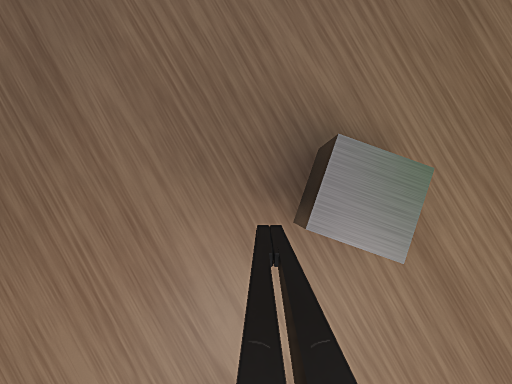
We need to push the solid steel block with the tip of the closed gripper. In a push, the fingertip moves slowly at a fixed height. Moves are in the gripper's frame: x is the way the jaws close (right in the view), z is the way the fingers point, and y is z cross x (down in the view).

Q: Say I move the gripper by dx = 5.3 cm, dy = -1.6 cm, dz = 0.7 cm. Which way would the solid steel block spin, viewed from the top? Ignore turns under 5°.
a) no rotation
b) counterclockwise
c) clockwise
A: b
